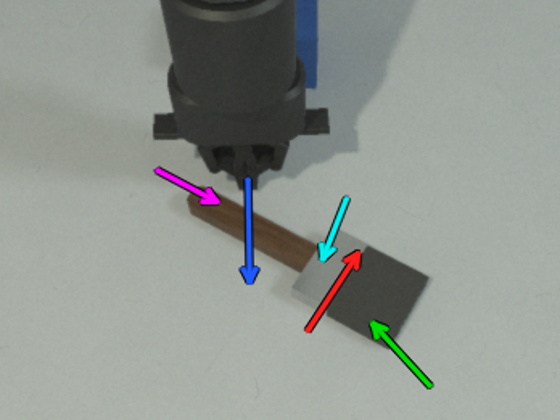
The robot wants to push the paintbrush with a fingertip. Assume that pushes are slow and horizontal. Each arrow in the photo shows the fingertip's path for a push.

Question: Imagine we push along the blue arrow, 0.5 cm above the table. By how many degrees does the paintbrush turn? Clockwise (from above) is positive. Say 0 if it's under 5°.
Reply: -38
